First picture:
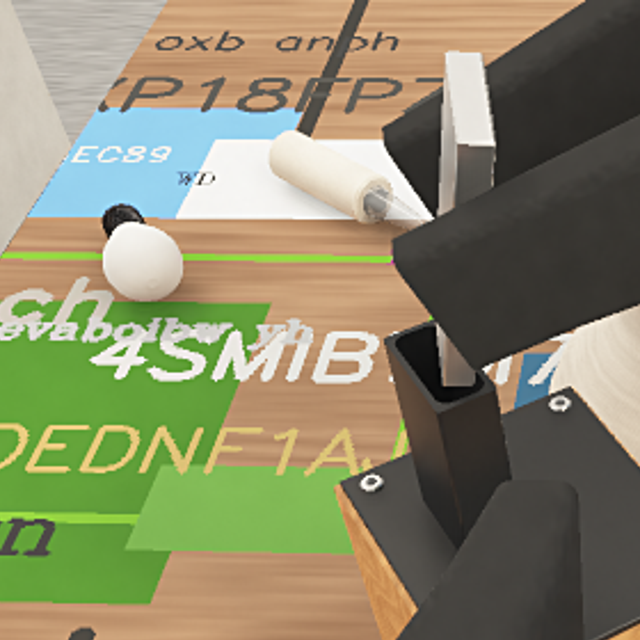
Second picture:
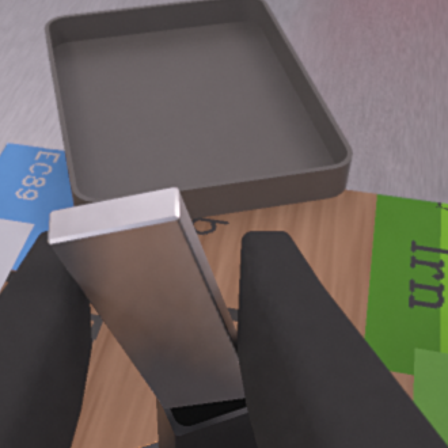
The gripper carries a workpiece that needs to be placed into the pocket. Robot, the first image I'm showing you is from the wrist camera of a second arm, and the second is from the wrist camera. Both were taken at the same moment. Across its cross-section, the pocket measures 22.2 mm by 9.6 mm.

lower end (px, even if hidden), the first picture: [453, 346]
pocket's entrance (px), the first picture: [438, 363]
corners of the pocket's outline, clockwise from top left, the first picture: [390, 339], [437, 321], [489, 387], [440, 407]
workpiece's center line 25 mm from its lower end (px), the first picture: [459, 251]
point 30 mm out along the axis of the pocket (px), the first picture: [409, 223]
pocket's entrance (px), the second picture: [222, 392]
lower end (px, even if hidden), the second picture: [208, 390]
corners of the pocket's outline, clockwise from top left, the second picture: [161, 391], [262, 358], [283, 394], [179, 430]
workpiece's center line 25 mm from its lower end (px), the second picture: [175, 329]
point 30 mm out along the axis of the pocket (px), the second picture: [228, 293]
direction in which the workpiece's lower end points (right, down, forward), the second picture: [0.27, 0.53, 0.81]
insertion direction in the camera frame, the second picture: [0.02, 0.68, 0.73]
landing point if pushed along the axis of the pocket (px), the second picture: [207, 407]
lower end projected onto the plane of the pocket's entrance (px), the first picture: [458, 371]

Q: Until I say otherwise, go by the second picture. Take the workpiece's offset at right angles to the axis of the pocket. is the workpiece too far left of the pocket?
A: yes

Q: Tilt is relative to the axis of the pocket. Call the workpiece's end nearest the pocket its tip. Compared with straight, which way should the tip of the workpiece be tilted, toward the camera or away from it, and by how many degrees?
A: Toward the camera, 11°

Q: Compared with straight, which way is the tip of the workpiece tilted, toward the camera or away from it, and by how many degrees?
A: Away from the camera, 11°

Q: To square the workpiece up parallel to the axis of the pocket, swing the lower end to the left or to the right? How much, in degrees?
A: 13 degrees left

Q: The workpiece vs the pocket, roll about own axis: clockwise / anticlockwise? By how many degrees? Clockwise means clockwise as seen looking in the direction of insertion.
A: 21 degrees clockwise

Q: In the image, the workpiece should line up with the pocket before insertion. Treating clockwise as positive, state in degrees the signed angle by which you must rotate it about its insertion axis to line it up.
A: -21°

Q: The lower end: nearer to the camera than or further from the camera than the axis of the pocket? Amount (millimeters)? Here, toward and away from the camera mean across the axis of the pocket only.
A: 3.6 mm nearer

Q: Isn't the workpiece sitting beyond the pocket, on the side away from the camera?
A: No

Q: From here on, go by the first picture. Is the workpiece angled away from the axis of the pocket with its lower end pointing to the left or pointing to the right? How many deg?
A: 9 degrees left
